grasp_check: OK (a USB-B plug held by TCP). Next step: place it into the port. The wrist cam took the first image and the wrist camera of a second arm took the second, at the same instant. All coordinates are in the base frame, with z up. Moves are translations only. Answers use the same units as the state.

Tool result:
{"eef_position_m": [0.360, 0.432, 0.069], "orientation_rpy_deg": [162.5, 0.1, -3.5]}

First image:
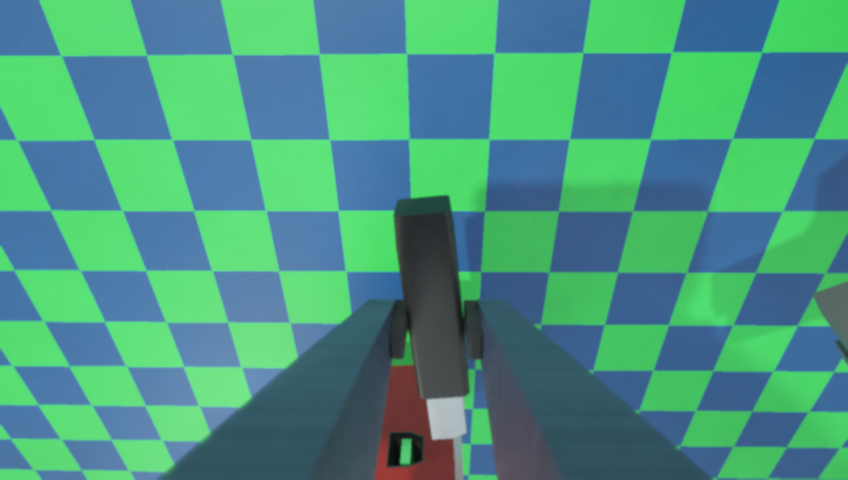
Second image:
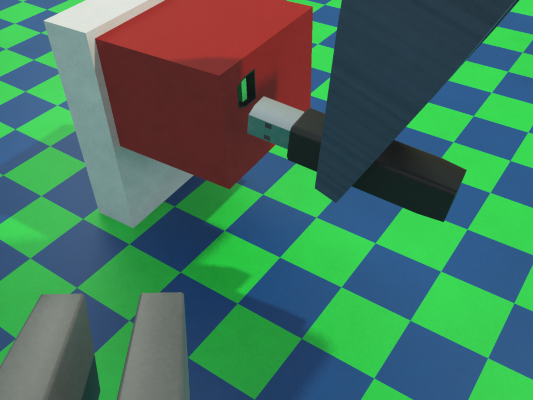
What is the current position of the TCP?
[0.360, 0.432, 0.069]
